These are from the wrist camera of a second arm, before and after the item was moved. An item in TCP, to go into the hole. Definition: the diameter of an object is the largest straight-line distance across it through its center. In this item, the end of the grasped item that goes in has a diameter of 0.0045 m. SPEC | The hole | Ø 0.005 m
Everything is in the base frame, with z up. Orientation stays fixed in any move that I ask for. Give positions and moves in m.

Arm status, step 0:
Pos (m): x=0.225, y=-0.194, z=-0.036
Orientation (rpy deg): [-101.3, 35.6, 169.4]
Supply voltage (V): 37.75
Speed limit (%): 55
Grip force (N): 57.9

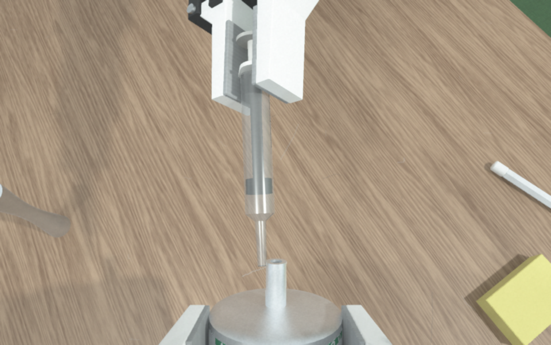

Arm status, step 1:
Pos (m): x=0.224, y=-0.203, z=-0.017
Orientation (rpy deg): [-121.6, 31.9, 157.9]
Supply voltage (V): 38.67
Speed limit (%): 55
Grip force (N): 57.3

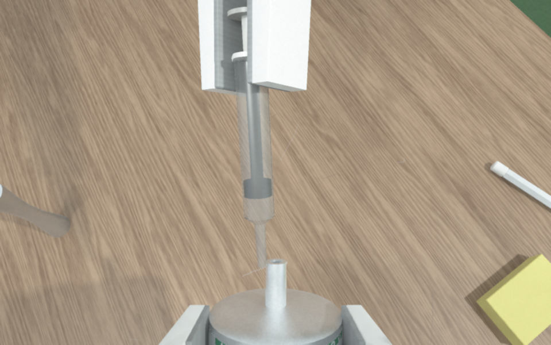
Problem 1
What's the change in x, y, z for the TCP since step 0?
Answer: x=-0.001, y=-0.009, z=0.019
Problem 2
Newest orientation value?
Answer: [-121.6, 31.9, 157.9]
